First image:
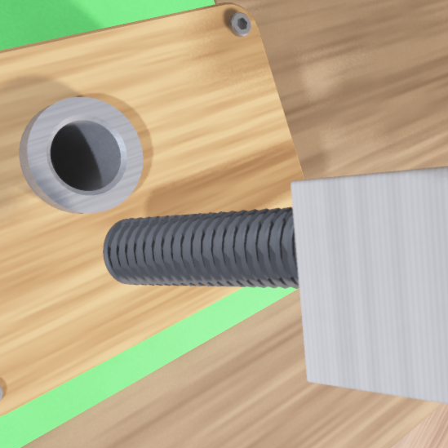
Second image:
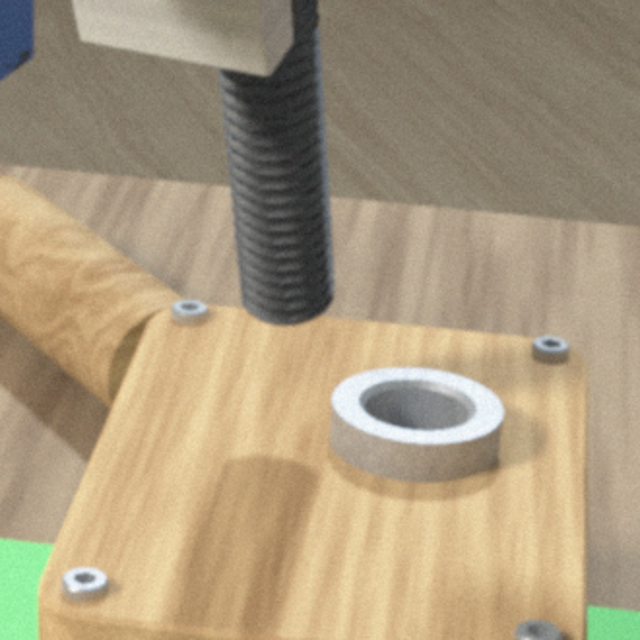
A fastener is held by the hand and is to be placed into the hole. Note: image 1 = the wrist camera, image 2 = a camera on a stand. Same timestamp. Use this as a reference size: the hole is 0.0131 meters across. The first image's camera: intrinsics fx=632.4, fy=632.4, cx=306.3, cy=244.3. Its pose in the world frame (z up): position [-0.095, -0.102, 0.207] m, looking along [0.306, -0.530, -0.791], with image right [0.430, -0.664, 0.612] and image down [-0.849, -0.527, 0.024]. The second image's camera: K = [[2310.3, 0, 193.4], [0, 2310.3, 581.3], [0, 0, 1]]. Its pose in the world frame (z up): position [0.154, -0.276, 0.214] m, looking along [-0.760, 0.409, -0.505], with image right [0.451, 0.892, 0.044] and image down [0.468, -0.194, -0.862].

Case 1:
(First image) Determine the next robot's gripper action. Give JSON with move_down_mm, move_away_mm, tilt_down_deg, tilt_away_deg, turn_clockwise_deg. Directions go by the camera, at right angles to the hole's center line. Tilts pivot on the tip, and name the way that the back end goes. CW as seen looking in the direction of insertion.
{"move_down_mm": -17.8, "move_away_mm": -1.3, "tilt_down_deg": 0, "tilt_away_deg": -19, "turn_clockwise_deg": 0}
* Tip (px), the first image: (128, 251)
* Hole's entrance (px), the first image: (88, 155)
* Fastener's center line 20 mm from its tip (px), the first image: (215, 249)
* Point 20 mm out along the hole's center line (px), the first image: (130, 144)
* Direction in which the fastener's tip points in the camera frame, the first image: [-0.84, 0.02, 0.55]
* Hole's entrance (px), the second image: (417, 404)
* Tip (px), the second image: (288, 297)
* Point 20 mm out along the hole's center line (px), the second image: (433, 255)
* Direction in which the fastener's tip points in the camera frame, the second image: [0.09, 0.67, 0.74]
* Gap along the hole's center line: 11.1 mm
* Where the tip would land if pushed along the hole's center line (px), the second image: (282, 377)
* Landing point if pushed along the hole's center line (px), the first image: (105, 249)
